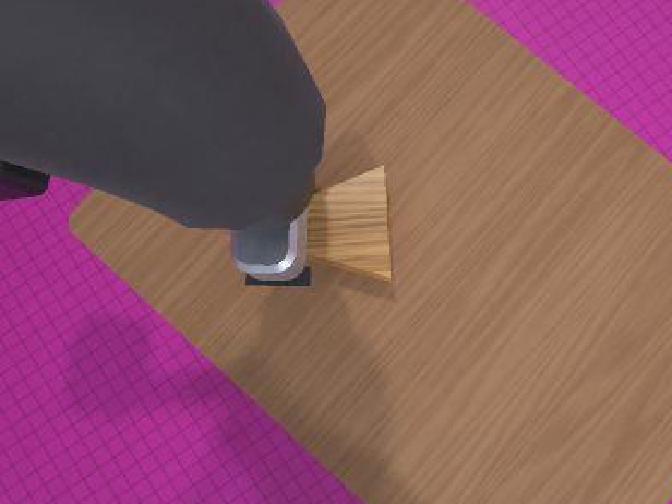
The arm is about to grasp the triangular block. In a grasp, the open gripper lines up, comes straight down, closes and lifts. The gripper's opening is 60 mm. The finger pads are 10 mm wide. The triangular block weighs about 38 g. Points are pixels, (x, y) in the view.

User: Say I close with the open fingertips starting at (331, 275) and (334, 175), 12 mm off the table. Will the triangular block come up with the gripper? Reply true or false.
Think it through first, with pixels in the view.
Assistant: Way in: clear.
The fingers overlap it by 8 mm from their tips.
Width at the pads: 46 mm
Once gripped, the pads press on it about 20° from head-on.
Weight: about 38 g
Center of mass: (335, 228), 2 mm horizontally from the middle of where it's gripped
The pads can hold that.
Answer: true
